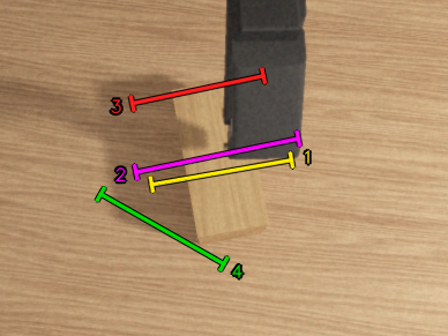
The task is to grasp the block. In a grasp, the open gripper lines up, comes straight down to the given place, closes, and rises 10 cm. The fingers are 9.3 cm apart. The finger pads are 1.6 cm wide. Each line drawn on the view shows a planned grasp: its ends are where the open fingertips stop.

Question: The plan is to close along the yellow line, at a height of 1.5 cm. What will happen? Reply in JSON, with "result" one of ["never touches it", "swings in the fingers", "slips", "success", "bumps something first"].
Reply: {"result": "success"}
